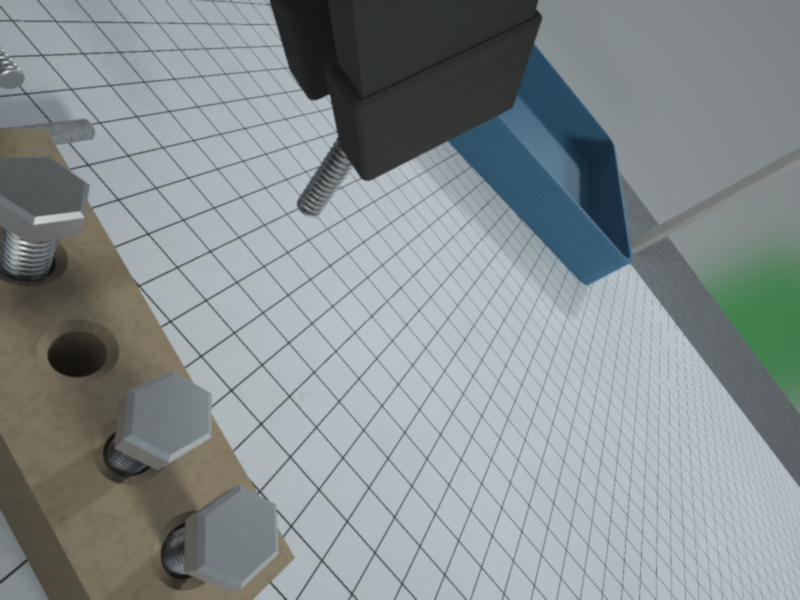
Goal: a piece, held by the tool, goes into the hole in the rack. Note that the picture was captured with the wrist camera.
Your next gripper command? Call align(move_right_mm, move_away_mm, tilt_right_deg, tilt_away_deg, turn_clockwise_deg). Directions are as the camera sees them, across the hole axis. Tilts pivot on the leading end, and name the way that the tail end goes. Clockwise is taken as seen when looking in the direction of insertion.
align(-12.9, -41.5, 5, -5, 0)
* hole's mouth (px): [79, 350]
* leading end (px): [307, 209]
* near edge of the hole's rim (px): [61, 370]
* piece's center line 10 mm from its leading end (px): [333, 169]
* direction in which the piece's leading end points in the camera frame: [-0.57, 0.56, 0.60]
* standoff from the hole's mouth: 3.8 mm
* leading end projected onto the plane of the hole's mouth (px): [297, 220]
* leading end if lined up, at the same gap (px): [86, 337]
